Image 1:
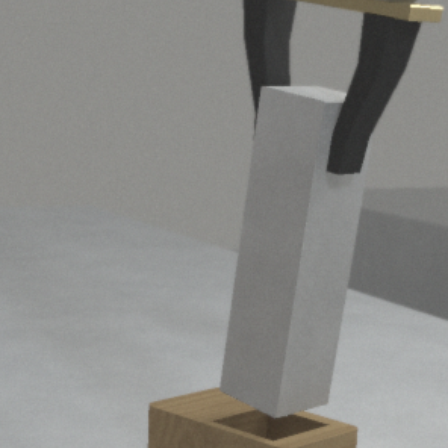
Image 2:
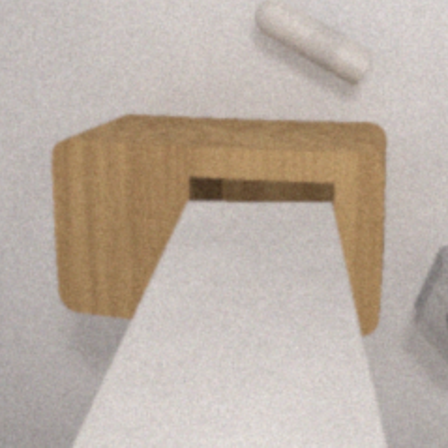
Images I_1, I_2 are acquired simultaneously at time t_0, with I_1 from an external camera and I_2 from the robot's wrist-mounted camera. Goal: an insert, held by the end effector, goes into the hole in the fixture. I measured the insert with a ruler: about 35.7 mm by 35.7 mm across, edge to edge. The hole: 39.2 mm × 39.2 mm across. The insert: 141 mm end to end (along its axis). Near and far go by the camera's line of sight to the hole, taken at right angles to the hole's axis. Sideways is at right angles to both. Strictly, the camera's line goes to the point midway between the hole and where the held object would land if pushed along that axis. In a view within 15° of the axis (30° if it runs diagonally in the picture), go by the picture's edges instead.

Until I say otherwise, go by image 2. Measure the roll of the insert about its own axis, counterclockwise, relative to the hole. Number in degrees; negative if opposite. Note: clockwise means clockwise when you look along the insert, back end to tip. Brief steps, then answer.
Across its tip, its midline runs from (192,266) to (327,268)
Matched to the hole, that would run from (192,266) to (327,268)
So it's rolled about 0°
=> 0
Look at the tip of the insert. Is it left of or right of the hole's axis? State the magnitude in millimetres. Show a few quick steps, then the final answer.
Tip at (259,268), hole at (260,249)
Gap along the axis ≈ 12.6 mm
Pushed straight in, it lands at (268,253)
Its miss has a component of 8.2 px right
Scale that way ≈ 3.71 px/mm
Offset = 8.2 / 3.71 = 2.2 mm
=> right, 2.2 mm
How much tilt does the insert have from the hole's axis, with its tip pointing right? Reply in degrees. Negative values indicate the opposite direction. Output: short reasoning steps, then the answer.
Tip at (259,268)
50 mm back along its center line: (252,355)
If it were straight, that would be at (215,351)
The difference has a component of 34.1 px right
At about 5.18 px/mm, that's 34.1 / 5.18 = 6.6 mm
Its back end leans asin(6.6 / 50) = 8° that way, so its tip points left
=> -8
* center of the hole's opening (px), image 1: (270,422)
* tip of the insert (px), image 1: (273,398)
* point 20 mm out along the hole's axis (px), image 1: (272,381)
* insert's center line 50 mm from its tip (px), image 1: (289,295)
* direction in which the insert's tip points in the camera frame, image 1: [-0.12, 0.94, 0.30]
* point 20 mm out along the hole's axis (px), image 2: (246,274)
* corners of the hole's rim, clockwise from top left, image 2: (188,176), (334,182), (332,319), (192,310)
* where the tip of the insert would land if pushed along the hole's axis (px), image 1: (272,424)
